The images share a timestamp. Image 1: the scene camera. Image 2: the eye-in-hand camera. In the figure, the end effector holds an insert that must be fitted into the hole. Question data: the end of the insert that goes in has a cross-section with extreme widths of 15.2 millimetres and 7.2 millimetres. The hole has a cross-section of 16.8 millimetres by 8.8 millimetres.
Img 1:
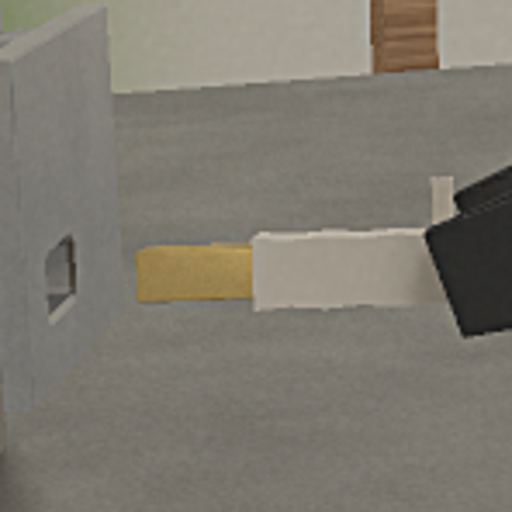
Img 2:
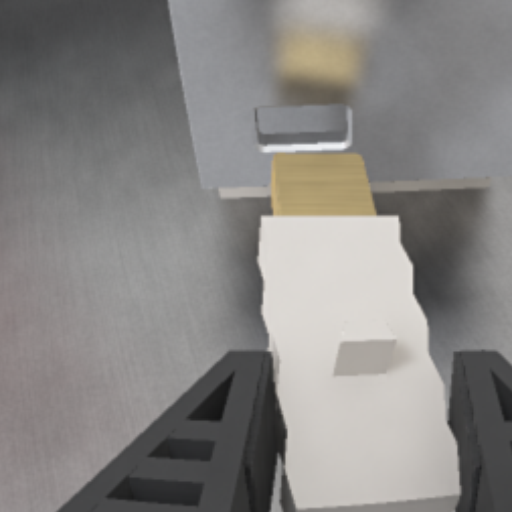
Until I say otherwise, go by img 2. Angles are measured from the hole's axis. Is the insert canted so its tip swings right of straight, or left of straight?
Left
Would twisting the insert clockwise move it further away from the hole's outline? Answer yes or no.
Yes
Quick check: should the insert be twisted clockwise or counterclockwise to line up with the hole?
counterclockwise
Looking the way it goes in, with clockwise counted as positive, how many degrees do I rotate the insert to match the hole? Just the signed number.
-9
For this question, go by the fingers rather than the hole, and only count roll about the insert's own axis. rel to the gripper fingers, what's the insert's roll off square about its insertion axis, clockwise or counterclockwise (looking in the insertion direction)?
clockwise
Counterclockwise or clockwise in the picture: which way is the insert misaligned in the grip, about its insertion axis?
clockwise
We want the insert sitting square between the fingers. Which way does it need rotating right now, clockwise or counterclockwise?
It needs rotating counterclockwise, by 9°.
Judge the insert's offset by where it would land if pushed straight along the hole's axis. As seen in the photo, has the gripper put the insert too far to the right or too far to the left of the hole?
It has put it too far to the right.
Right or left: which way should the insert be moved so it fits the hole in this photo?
left
